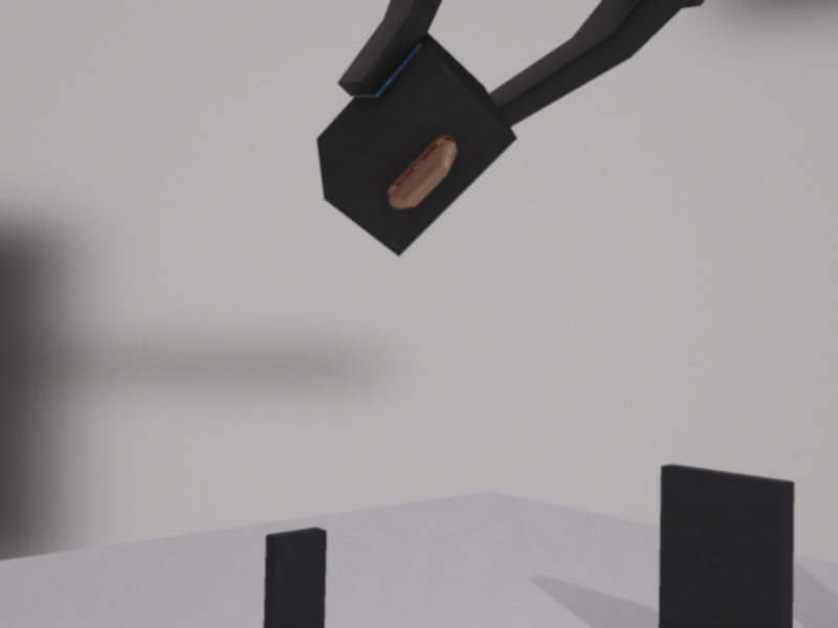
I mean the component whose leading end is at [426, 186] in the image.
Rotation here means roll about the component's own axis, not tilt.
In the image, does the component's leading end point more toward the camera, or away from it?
Toward
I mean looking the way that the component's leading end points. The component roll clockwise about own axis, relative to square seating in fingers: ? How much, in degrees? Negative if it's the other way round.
+4.3
